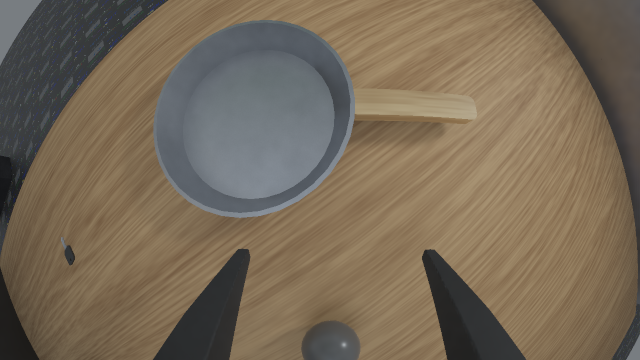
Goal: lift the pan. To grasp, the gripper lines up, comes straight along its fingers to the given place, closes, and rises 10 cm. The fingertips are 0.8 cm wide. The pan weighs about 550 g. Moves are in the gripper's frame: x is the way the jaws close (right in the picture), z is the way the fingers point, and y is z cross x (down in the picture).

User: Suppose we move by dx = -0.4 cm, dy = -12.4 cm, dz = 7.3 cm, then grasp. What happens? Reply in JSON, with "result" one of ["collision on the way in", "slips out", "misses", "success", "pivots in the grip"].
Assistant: {"result": "misses"}

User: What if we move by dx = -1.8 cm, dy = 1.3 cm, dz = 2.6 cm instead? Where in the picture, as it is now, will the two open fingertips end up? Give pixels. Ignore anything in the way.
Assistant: (236, 237) and (382, 240)

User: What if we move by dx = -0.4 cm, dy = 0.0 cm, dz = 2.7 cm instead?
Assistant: (253, 222) and (405, 224)

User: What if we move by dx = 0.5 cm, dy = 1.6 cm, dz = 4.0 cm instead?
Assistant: (273, 227) and (408, 228)

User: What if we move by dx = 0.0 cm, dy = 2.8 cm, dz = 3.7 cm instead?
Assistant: (267, 241) and (398, 242)

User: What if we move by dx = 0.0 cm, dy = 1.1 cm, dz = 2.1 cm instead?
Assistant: (259, 240) and (409, 241)

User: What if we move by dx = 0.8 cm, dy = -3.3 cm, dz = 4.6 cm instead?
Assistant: (270, 163) and (423, 166)
